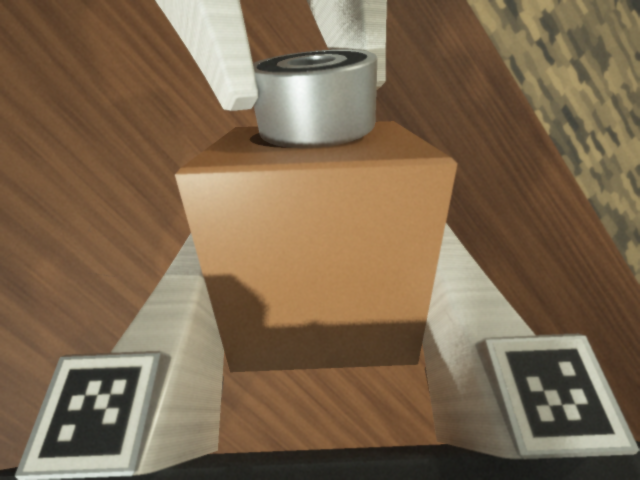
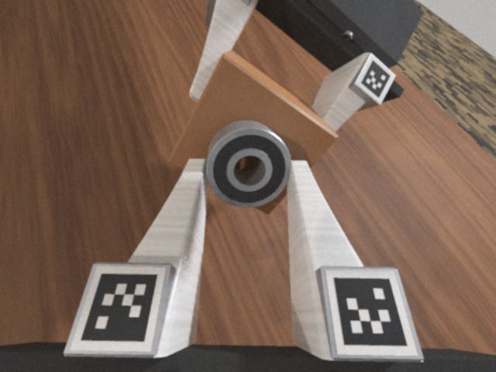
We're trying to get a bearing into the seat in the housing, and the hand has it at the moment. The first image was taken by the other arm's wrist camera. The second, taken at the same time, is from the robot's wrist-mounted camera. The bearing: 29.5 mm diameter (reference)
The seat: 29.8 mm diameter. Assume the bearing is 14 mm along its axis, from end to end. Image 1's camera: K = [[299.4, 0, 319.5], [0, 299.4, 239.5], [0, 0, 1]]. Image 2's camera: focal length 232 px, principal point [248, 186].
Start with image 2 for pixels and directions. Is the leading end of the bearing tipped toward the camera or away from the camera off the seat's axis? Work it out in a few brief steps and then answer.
If it were straight, the bearing would be seen about 25° from end-on
It's seen about 19° from end-on
Its tail end leans 25 - 19 = 6° toward the camera, so its leading end points away from the camera
So: away
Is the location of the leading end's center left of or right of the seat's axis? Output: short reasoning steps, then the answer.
Leading end at [245, 157], seat at [248, 162]
Gap along the axis ≈ 2.7 mm
Pushed straight in, it lands at [245, 155]
Its miss has a component of 3.7 px left
Scale that way ≈ 2.42 px/mm
Offset = 3.7 / 2.42 = 1.5 mm
So: left
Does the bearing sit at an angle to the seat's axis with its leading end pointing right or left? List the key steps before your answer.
Leading end at [245, 157]
10 mm back along its center line: [248, 166]
If it were straight, that would be at [244, 169]
The difference has a component of 3.6 px right
At about 2.77 px/mm, that's 3.6 / 2.77 = 1.3 mm
Its tail end leans asin(1.3 / 10) = 7° that way, so its leading end points left
So: left
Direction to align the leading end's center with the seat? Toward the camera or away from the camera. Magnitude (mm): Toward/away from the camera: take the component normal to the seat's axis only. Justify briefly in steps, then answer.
Image 2: leading end at [245, 157], seat at [248, 162]
Image 1: leading end at [316, 125], seat at [306, 135]
Let g be the gap along the axis, d the offset away from image 2's camera, and s the offset to the right in image 2
s ≈ -1.5 mm
In image 2 it looks -1.6 mm out along the axis: 0.44 g + 0.9 d + 0.02 s = -1.6
In image 1 it looks 2.3 mm out along the axis: 0.98 g + 0.16 d - 0.09 s = 2.3
Solving: g = 2.7 mm, d = -3.1 mm
So: away, 3.1 mm
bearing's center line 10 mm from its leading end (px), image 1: [313, 82]
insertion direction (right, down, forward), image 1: [0.03, 0.87, 0.50]
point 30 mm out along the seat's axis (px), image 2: [248, 205]
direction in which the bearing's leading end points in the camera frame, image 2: [-0.13, -0.42, 0.90]
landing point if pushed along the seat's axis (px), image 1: [317, 136]
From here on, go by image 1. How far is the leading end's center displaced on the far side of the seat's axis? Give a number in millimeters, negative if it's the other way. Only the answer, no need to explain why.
-1.9
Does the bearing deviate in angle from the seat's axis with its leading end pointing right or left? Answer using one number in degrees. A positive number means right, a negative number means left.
3
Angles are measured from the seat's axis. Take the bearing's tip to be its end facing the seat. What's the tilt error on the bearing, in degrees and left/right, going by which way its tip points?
3° right
